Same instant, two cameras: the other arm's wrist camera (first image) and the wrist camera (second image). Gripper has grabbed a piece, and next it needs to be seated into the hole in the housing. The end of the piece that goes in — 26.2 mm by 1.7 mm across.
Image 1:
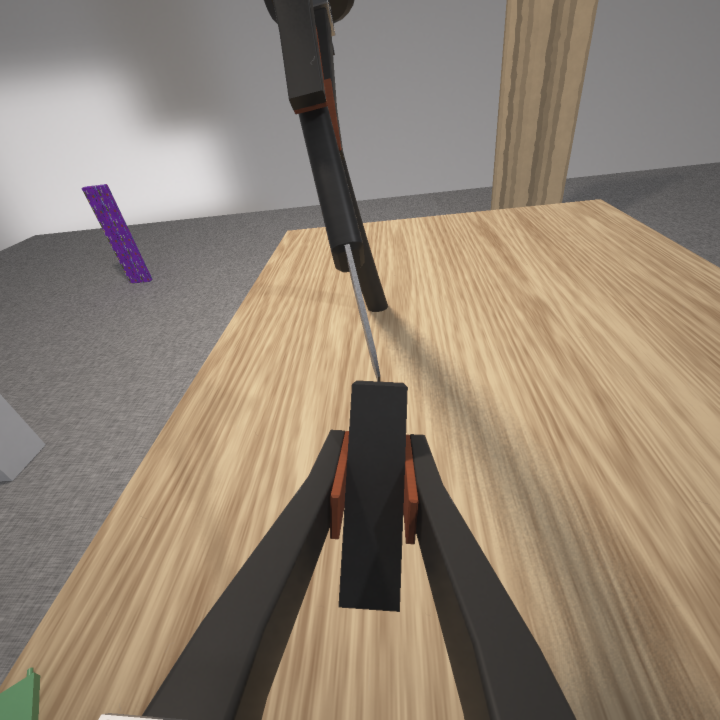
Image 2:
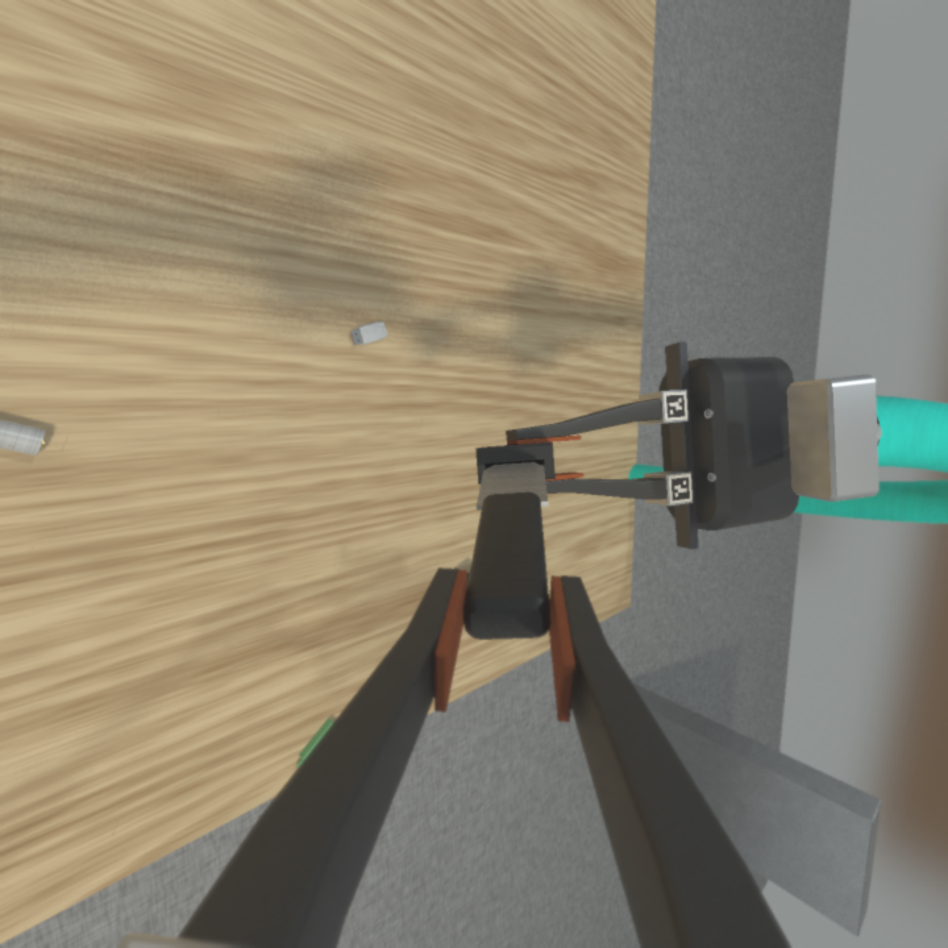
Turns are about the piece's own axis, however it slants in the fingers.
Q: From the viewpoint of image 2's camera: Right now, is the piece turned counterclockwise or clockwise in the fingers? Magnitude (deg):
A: counterclockwise, 7 degrees

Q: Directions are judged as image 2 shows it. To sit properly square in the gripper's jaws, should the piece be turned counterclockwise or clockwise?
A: clockwise

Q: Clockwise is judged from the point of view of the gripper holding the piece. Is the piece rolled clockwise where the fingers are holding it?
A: no
